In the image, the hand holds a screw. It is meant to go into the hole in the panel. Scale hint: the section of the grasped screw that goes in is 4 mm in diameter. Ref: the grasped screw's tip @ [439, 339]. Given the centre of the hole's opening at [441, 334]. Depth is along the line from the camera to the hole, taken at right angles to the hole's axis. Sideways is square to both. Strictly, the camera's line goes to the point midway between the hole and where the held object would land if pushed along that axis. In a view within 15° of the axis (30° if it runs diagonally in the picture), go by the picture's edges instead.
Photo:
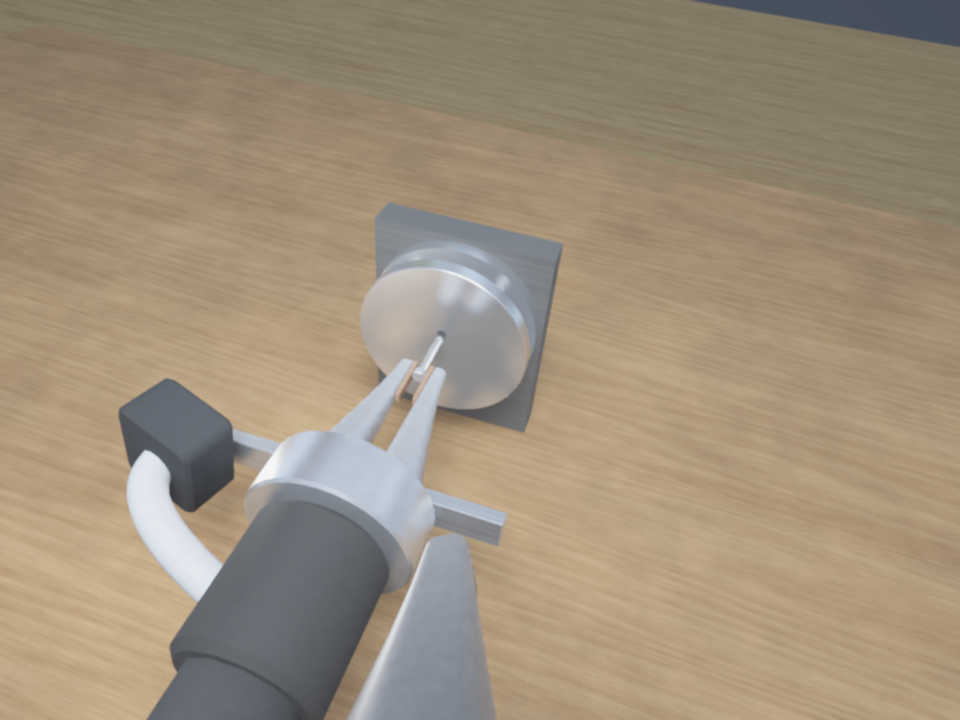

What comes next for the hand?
It's lined up and straight, so push it straight in.
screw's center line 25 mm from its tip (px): [421, 371]
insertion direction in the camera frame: [0.30, -0.62, 0.73]
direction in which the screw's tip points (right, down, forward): [0.30, -0.62, 0.73]
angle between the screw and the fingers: 1°
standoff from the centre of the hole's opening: 3.8 mm
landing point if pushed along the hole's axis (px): [442, 335]
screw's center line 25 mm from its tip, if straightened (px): [421, 371]
